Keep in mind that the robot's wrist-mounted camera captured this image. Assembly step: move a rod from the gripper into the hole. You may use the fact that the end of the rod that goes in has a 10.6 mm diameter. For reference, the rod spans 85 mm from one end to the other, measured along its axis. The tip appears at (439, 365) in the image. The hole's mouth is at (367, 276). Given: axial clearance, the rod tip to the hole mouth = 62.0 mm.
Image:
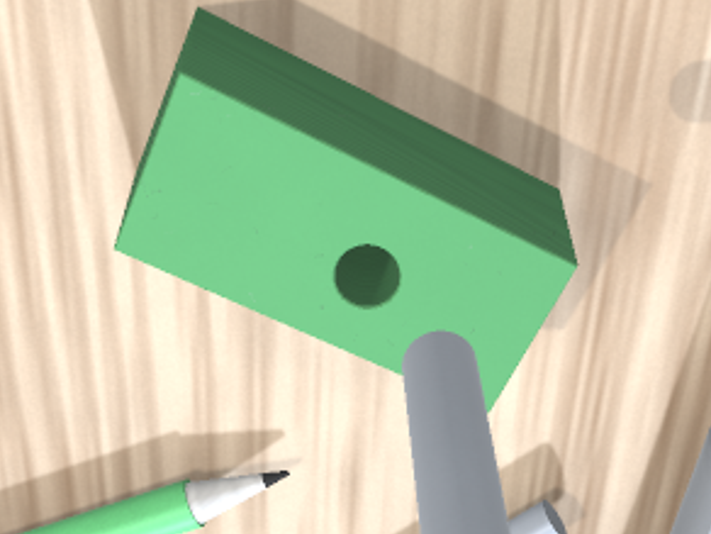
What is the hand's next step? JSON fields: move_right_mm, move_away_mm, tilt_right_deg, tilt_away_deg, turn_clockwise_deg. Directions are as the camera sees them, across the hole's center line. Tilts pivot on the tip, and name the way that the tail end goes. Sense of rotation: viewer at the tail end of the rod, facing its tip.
{"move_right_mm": -10.9, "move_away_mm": 16.0, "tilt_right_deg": -2, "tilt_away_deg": 1, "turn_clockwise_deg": 0}
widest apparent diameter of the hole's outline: 66 px
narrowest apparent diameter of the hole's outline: 62 px
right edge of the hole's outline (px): (400, 275)
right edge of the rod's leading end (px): (476, 363)
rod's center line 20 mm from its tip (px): (450, 438)
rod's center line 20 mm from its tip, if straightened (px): (445, 441)
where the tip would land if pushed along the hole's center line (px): (425, 186)
